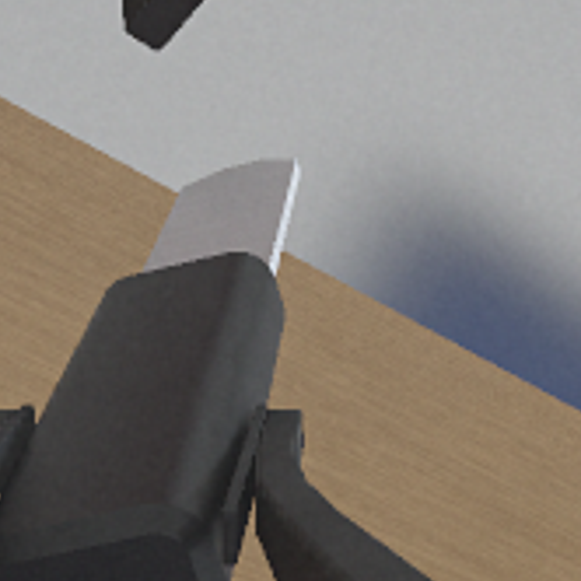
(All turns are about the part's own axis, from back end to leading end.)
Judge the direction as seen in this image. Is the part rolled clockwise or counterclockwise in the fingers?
counterclockwise
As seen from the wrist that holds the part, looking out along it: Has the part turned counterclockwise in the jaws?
yes
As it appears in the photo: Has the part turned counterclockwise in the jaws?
yes
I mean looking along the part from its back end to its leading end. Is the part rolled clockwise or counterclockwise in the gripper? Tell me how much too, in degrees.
14° counterclockwise
